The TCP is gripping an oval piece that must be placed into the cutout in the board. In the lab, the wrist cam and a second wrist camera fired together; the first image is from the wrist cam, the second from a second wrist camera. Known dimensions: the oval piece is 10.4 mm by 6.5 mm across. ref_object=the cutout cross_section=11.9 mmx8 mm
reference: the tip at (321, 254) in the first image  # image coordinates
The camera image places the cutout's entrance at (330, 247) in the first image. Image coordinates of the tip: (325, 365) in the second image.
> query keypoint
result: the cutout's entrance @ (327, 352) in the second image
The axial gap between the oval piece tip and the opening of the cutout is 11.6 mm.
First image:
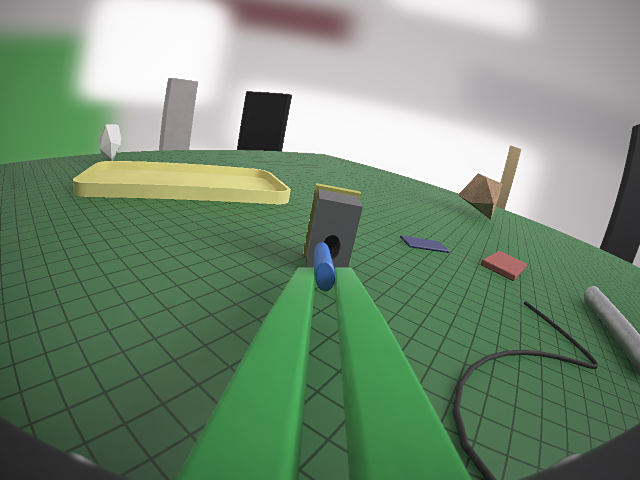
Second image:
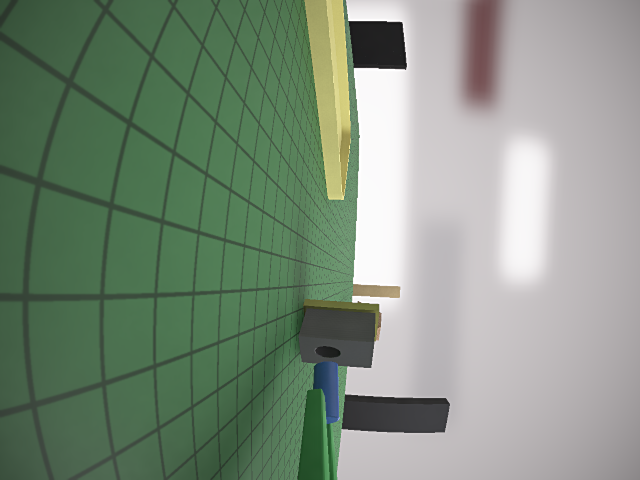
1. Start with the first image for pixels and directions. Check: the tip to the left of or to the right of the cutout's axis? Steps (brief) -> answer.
Tip at (321, 254), cutout at (330, 247)
Gap along the axis ≈ 11.6 mm
Pushed straight in, it lands at (321, 243)
Its miss has a component of 9.3 px left
Scale that way ≈ 2.25 px/mm
Offset = 9.3 / 2.25 = 4.1 mm
=> Left
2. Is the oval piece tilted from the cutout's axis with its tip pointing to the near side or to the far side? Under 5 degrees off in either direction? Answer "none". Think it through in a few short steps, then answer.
If it were straight, the oval piece would be seen about 24° from end-on
It's seen about 16° from end-on
Its rear end leans 24 - 16 = 8° to the near side, so its tip points to the far side
=> Far side
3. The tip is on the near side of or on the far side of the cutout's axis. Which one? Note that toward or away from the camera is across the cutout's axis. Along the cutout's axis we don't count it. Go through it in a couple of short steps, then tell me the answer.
The first image: tip at (321, 254), cutout at (330, 247)
The second image: tip at (325, 365), cutout at (327, 352)
Let g be the gap along the axis, d the offset away from the first image's camera, and s the offset to the right in the first image
s ≈ -4.2 mm
In the first image it looks 2.2 mm out along the axis: 0.38 g + 0.92 d + 0.04 s = 2.2
In the second image it looks 5.9 mm out along the axis: 0.77 g + 0.26 d + 0.59 s = 5.9
Solving: g = 11.6 mm, d = -2.2 mm
=> Near side
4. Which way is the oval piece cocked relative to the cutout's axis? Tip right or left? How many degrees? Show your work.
Tip at (321, 254)
20 mm back along its center line: (324, 269)
If it were straight, that would be at (322, 277)
The difference has a component of 2.3 px right
At about 2.87 px/mm, that's 2.3 / 2.87 = 0.8 mm
Its rear end leans asin(0.8 / 20) = 2° that way, so its tip points left
=> Left, 2 degrees
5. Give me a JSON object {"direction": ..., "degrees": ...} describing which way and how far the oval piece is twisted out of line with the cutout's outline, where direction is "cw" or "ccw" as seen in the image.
{"direction": "ccw", "degrees": 11}
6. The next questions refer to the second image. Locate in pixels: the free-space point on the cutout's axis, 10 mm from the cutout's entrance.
(324, 368)
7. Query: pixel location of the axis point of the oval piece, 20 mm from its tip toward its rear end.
(325, 404)
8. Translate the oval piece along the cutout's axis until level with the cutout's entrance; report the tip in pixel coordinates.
(329, 346)
